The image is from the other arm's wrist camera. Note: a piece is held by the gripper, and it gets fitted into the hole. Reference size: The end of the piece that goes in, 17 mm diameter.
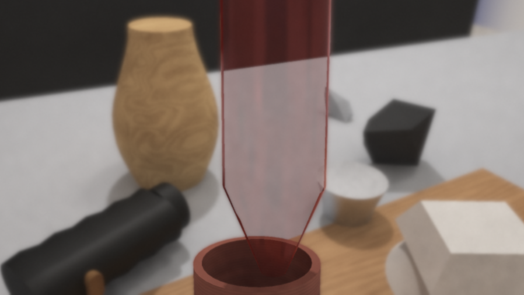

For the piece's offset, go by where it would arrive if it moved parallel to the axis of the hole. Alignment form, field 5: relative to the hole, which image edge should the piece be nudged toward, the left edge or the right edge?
Left edge
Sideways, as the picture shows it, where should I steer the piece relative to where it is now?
Further left
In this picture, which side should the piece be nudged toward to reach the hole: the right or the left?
It should be nudged toward the left.
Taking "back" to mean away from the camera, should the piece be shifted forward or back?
back
